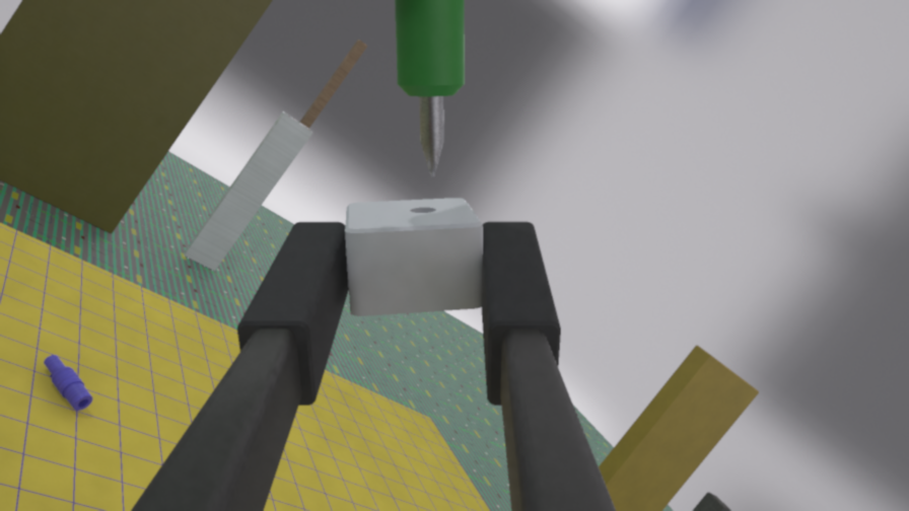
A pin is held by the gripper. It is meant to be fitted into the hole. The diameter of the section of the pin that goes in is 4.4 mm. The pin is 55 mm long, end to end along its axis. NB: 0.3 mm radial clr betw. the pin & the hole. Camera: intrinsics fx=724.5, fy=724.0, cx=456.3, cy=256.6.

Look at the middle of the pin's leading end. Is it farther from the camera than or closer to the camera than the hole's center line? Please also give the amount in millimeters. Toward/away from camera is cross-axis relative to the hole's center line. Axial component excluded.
Closer, 1.9 mm
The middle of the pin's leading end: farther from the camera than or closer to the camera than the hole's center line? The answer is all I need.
Closer
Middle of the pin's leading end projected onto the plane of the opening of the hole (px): [433, 212]
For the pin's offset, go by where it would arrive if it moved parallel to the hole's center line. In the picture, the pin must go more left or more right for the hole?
More left
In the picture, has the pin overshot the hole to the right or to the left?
It has overshot to the right.
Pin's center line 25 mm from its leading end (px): [430, 37]
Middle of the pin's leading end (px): [432, 176]
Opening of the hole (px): [423, 210]
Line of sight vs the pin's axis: 81 degrees
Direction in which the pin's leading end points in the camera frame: [0.01, 0.96, 0.27]
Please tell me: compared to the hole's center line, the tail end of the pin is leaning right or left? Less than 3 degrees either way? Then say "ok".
ok
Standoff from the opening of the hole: 6.8 mm
